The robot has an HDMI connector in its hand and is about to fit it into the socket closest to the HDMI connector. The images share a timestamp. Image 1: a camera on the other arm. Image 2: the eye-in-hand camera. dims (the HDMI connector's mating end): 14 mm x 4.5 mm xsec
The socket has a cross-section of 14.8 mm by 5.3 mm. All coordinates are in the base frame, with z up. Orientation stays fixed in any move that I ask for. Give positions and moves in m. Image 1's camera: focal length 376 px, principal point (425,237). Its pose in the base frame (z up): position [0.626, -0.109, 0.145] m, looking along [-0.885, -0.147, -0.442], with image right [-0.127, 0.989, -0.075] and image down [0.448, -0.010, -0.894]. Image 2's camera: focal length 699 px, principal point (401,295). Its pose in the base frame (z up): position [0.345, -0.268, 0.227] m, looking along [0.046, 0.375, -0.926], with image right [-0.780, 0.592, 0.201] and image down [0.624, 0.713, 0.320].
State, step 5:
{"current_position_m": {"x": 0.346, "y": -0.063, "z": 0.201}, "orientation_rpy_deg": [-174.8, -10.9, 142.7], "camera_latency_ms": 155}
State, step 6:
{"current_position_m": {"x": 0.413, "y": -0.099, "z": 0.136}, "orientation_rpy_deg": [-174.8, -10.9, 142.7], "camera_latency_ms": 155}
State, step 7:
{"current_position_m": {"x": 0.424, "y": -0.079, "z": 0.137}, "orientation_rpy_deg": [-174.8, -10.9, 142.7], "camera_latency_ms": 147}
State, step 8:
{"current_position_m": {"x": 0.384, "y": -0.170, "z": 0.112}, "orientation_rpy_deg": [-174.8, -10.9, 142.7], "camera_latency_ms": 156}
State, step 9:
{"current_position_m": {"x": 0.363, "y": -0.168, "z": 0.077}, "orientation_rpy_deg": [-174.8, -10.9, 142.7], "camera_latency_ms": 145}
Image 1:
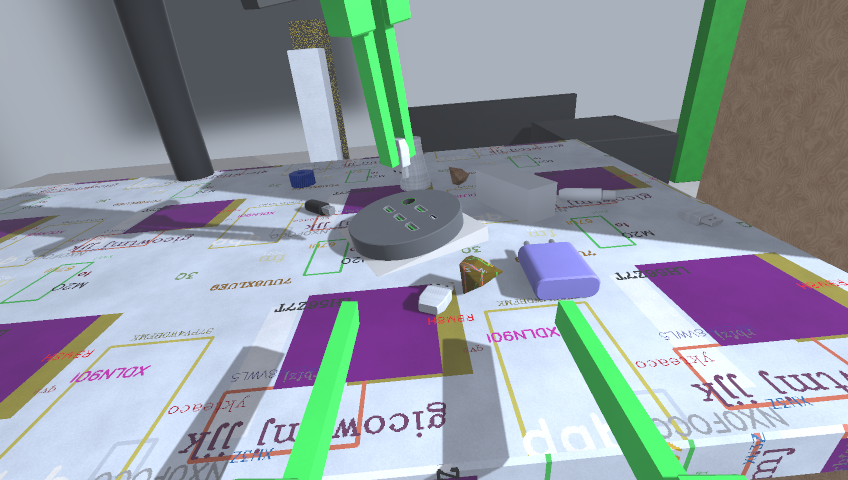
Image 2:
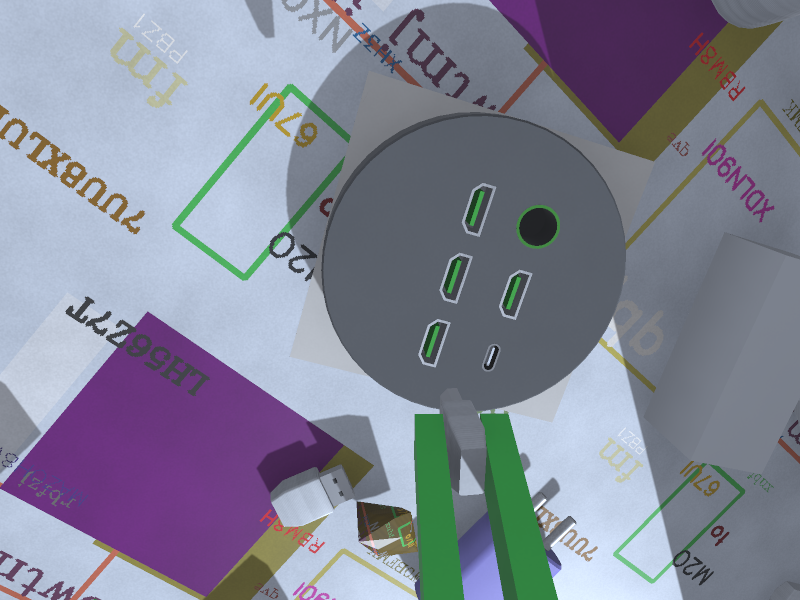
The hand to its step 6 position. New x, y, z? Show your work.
Now at {"x": 0.363, "y": -0.168, "z": 0.077}
Move by {"x": 0.050, "y": 0.069, "z": 0.059}
x: 0.363 + 0.050 = 0.413
y: -0.168 + 0.069 = -0.099
z: 0.077 + 0.059 = 0.136
Answer: {"x": 0.413, "y": -0.099, "z": 0.136}
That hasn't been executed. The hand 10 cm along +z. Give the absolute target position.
{"x": 0.363, "y": -0.168, "z": 0.177}
